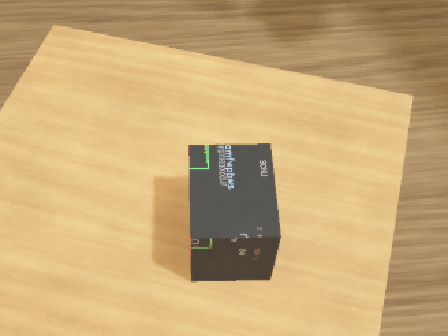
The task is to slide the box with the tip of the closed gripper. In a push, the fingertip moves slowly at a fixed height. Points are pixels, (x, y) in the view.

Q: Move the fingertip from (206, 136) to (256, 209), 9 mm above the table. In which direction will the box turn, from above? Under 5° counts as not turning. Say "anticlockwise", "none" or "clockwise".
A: clockwise
